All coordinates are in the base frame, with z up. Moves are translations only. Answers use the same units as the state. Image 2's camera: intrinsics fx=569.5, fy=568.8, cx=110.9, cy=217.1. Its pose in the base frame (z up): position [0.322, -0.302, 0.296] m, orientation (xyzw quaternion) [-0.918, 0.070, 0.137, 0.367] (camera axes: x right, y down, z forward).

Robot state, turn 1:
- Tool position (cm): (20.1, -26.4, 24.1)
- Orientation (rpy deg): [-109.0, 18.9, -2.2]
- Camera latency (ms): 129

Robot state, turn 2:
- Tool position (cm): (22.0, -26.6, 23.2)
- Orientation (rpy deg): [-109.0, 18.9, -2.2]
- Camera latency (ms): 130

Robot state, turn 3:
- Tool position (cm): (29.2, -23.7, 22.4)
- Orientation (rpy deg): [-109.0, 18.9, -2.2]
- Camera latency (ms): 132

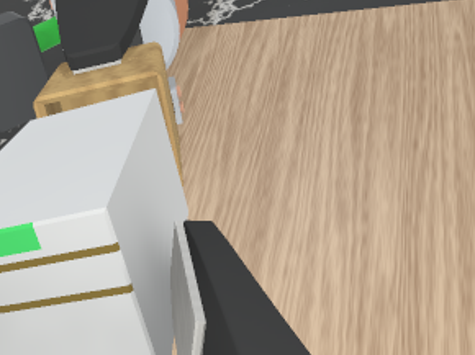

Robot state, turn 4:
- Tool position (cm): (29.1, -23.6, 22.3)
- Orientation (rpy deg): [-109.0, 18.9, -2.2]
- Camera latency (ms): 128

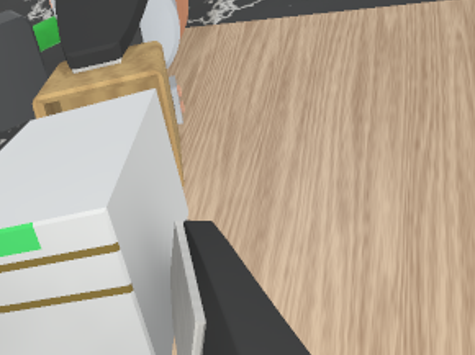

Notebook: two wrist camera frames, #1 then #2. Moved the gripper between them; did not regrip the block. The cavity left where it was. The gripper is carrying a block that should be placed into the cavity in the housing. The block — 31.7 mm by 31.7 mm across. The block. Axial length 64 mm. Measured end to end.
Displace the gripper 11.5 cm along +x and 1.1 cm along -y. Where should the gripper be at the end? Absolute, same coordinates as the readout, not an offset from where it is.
(40.6, -24.7, 22.3)
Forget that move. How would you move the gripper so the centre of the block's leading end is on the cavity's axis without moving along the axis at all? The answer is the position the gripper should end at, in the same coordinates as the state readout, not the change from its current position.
(28.7, -23.8, 21.8)
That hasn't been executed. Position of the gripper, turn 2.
(22.0, -26.6, 23.2)
